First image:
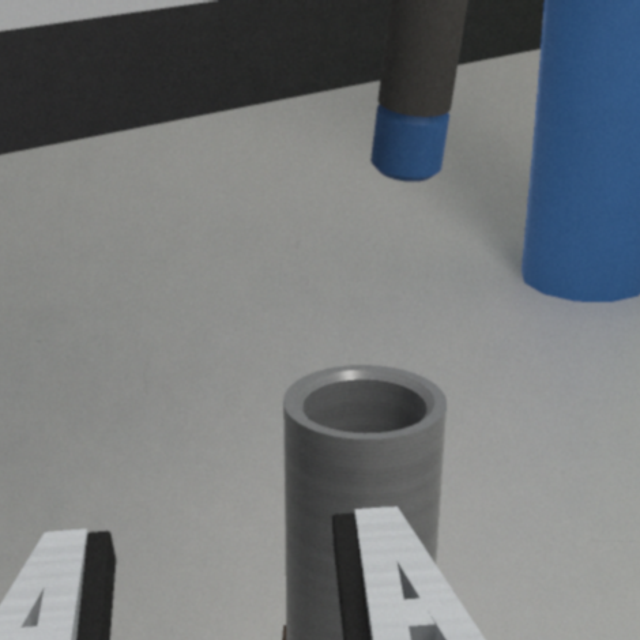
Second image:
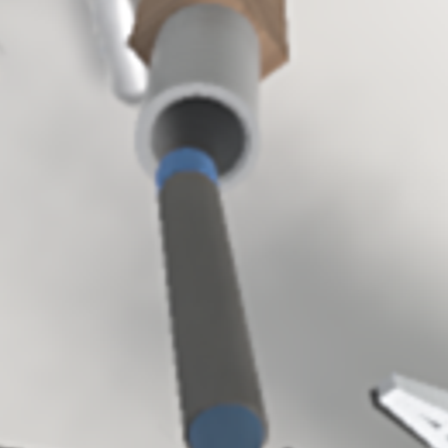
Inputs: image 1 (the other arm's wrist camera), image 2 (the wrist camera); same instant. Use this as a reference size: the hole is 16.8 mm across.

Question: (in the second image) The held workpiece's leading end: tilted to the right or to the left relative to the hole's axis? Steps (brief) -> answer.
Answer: Leading end at (185, 173)
50 mm back along its center line: (214, 359)
If it were straight, that would be at (163, 361)
The difference has a component of 50.4 px to the right
At about 8.79 px/mm, that's 50.4 / 8.79 = 5.7 mm
Its tail end leans asin(5.7 / 50) = 7° that way, so its leading end points to the left
=> left

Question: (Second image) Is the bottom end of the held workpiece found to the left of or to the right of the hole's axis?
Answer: left

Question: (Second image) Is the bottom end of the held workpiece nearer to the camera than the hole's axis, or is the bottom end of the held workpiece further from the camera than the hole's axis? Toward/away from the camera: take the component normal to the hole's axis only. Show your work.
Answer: The second image: leading end at (185, 173), hole at (197, 141)
The first image: leading end at (405, 171), hole at (364, 400)
Let g be the gap along the axis, d the offset away from the second image's camera, and s the offset to the right in the second image
s ≈ -1.4 mm
In the second image it looks 4.9 mm out along the axis: 0.4 g + 0.92 d + 0.01 s = 4.9
In the first image it looks 28.9 mm out along the axis: 0.89 g - 0.32 d - 0.32 s = 28.9
Solving: g = 29.3 mm, d = -7.4 mm
=> nearer

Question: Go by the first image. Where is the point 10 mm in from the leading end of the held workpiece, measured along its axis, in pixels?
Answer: (416, 92)

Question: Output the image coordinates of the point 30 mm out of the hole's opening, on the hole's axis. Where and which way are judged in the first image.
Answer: (370, 180)

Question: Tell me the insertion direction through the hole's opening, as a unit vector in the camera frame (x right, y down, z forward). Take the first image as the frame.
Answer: [0.00, 0.84, 0.54]

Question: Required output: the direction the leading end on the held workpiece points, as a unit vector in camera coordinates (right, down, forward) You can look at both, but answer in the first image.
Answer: [-0.08, 0.80, 0.60]

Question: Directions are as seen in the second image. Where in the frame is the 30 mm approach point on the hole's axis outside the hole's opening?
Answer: (188, 220)

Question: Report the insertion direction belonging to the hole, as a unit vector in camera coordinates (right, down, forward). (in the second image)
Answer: [-0.04, -0.64, 0.76]

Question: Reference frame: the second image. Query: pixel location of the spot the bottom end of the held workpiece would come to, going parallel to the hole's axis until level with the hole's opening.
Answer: (194, 101)

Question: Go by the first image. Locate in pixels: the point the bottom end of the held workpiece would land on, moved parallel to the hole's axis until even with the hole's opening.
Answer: (396, 380)
